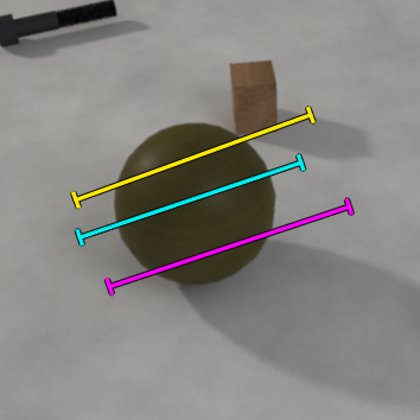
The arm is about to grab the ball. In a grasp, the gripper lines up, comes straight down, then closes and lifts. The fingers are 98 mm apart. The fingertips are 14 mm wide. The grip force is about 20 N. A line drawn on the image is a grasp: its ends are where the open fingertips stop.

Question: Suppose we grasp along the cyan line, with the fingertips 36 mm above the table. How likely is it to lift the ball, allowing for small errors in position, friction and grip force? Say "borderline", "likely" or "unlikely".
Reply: likely
